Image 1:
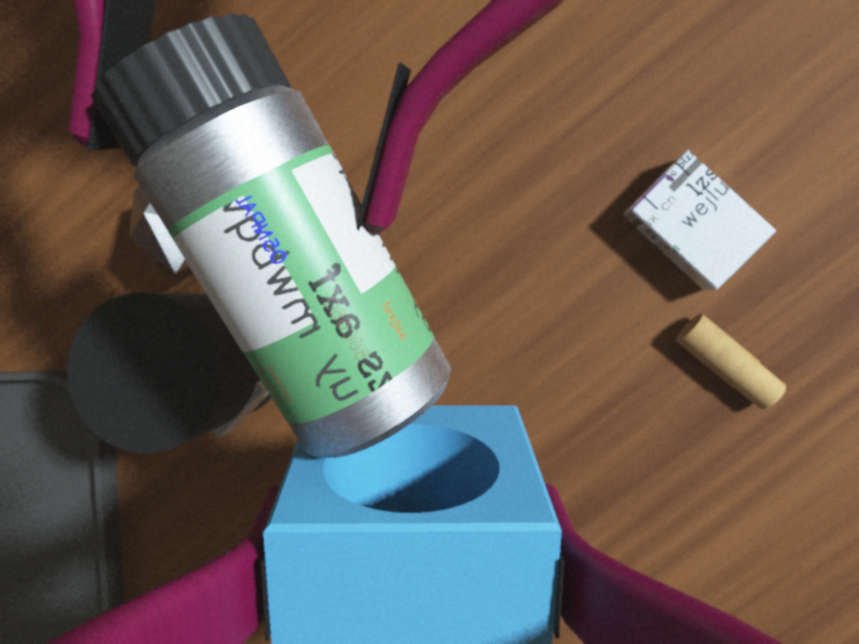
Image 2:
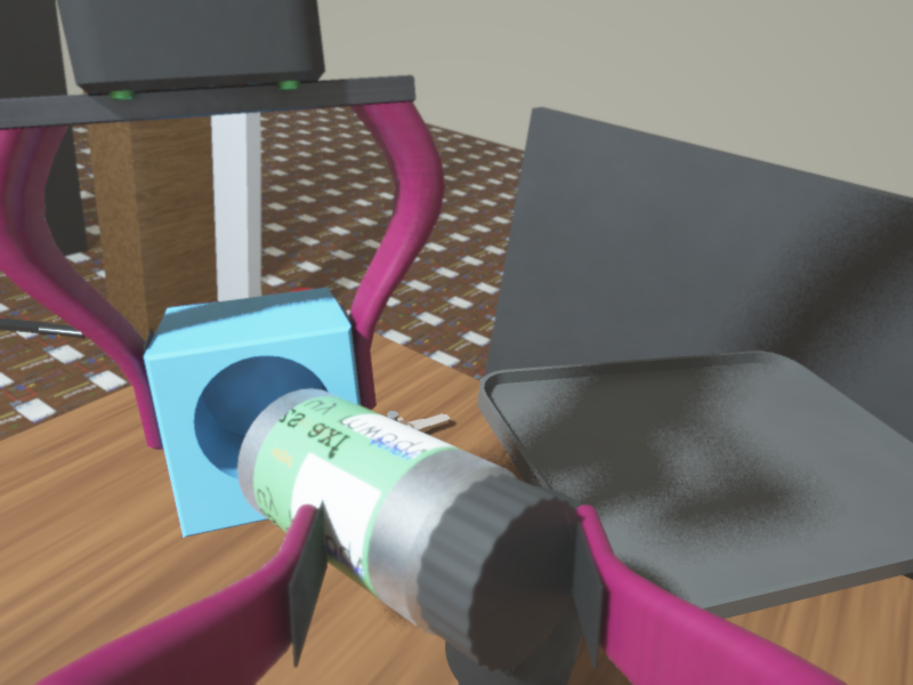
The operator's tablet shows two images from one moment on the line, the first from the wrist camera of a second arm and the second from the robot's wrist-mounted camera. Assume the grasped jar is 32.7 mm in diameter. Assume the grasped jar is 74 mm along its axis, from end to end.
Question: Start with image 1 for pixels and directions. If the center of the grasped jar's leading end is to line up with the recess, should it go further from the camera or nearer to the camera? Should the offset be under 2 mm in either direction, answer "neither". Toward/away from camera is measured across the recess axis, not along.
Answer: nearer
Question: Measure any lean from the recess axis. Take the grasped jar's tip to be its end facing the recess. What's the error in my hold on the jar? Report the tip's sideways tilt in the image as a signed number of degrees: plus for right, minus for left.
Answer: 28°
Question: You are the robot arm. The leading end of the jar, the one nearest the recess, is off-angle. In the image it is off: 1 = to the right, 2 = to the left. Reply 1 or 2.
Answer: 1
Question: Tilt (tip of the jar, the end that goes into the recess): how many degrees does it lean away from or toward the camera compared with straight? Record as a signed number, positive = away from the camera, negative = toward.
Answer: -4°
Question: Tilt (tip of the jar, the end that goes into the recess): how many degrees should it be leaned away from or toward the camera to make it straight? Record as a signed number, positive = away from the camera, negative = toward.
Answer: 4°
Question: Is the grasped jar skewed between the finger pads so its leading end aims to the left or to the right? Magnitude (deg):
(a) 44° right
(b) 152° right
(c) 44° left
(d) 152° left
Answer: a
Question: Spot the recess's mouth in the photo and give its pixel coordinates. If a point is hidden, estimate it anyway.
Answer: [411, 463]
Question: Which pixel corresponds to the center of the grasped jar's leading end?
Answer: [382, 413]
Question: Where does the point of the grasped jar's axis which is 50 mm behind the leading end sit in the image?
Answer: [249, 186]
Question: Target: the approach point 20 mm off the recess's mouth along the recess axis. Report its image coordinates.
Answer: [411, 365]
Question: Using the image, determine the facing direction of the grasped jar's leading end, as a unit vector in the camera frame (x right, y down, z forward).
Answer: [0.47, 0.86, 0.22]
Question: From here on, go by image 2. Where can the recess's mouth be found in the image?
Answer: [265, 420]
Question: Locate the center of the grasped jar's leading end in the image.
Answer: [295, 451]
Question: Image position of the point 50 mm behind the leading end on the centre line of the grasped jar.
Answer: [435, 530]
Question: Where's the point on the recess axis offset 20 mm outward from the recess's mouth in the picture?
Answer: [268, 452]
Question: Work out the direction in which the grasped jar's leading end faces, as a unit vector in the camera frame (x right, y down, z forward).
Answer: [-0.70, -0.20, 0.68]
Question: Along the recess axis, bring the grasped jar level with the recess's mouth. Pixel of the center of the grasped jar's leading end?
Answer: [293, 440]
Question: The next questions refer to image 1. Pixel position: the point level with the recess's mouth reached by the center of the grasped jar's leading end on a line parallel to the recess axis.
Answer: [382, 447]
